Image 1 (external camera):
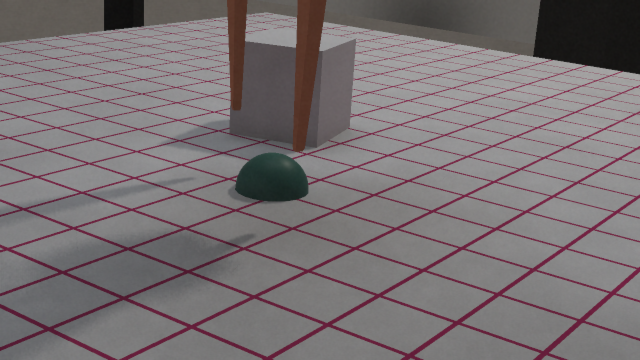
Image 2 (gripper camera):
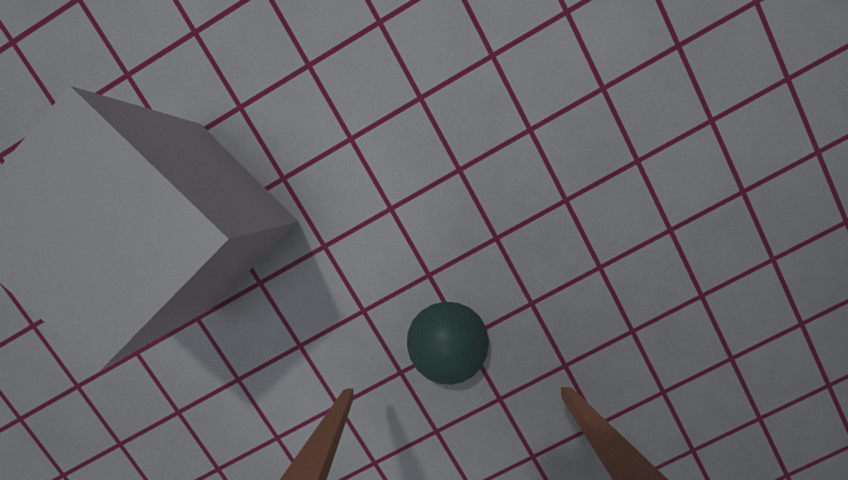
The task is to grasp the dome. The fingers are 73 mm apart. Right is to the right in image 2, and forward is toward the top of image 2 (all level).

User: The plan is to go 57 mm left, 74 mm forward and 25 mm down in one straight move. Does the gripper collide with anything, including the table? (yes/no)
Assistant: yes
